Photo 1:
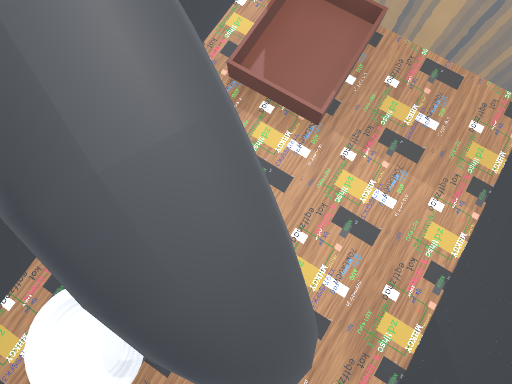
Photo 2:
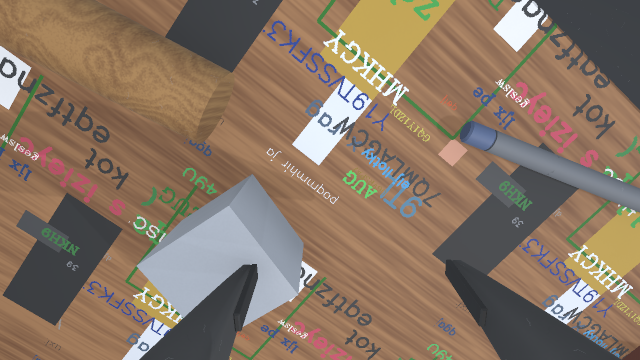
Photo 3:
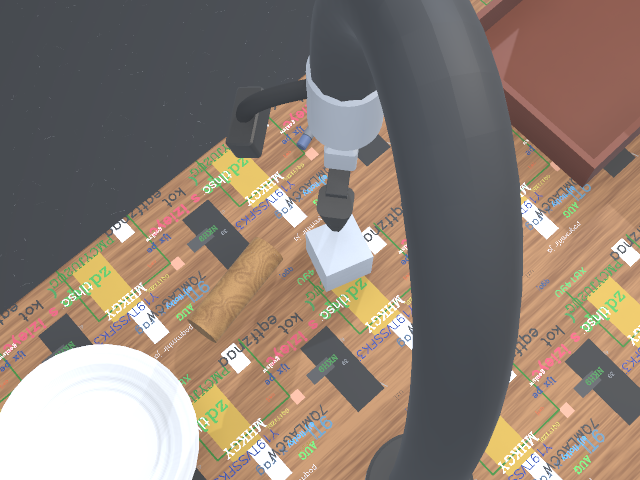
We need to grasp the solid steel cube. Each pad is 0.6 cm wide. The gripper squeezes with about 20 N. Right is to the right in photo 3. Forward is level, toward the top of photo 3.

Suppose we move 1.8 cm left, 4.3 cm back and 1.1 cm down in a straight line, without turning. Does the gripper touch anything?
Yes.
